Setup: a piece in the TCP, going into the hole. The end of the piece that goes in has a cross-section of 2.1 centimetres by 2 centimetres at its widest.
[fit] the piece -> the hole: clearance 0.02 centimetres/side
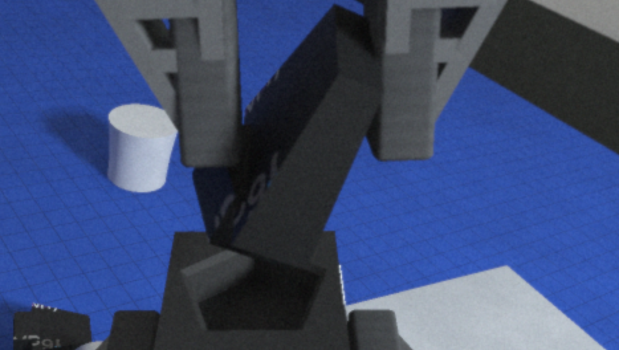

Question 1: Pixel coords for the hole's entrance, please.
[253, 285]
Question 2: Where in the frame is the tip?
[252, 215]
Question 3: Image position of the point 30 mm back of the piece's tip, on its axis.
[348, 60]
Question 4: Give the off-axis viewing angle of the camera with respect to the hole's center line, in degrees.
49.8°
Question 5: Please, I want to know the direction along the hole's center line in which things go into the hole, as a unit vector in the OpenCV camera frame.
[0.01, 0.82, 0.57]
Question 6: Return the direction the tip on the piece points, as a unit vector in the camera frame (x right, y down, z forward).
[-0.40, 0.65, 0.65]
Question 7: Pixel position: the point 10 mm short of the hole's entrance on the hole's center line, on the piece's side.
[252, 234]
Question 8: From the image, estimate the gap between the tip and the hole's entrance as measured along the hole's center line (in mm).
11.7 mm
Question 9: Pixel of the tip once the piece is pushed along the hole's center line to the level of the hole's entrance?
[253, 275]
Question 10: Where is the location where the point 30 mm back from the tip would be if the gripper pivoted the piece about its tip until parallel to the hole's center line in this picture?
[248, 23]
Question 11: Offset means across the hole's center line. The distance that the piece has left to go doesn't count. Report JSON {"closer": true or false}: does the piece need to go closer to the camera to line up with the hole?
{"closer": true}
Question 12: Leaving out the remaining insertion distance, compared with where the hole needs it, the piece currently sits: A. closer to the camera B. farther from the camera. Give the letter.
B
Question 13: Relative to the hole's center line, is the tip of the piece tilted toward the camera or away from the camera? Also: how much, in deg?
away, 11.1°
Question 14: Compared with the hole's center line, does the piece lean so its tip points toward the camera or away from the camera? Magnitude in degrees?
away, 11.1°
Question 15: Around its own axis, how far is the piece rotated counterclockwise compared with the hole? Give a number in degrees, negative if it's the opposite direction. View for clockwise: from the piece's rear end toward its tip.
0.0
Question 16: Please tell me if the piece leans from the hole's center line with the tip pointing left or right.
left
